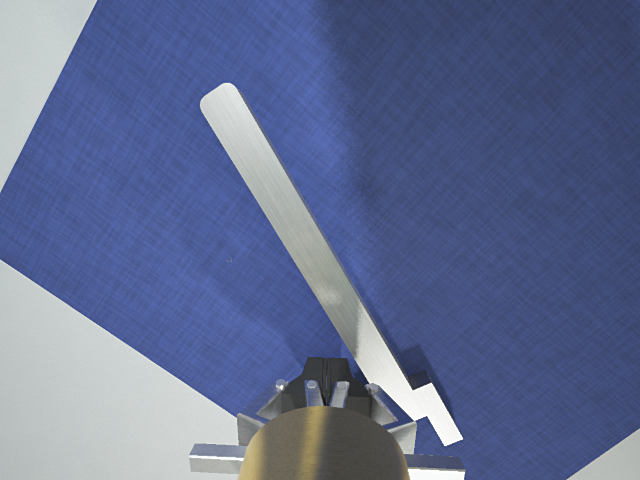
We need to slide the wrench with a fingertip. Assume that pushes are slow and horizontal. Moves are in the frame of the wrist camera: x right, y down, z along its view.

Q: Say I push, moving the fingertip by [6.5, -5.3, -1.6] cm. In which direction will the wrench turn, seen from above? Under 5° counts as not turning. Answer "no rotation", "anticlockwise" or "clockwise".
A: anticlockwise
